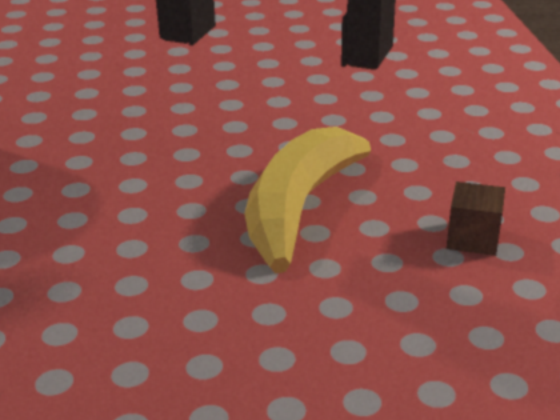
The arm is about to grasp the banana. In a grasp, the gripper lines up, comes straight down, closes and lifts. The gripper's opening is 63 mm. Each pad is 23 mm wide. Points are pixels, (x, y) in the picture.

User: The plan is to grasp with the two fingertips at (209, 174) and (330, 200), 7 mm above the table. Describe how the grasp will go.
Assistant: It's held firmly, and lifts cleanly.
